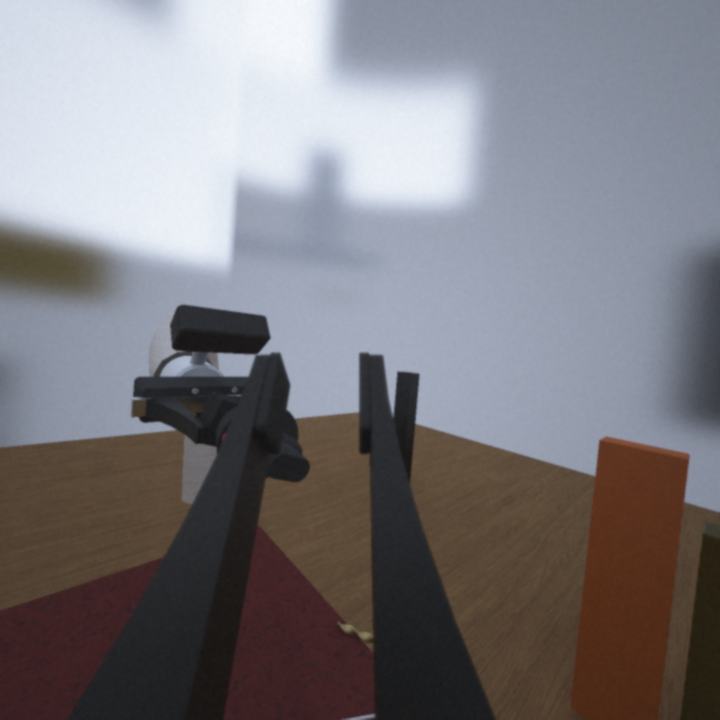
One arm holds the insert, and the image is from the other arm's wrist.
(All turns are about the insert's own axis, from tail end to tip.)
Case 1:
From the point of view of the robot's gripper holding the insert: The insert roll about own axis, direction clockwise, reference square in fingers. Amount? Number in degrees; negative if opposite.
-20.8

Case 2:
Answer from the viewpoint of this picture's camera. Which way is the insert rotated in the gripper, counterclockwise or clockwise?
Clockwise

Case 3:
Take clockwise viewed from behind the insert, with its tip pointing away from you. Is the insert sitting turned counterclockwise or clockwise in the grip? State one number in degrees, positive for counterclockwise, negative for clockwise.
+20.8
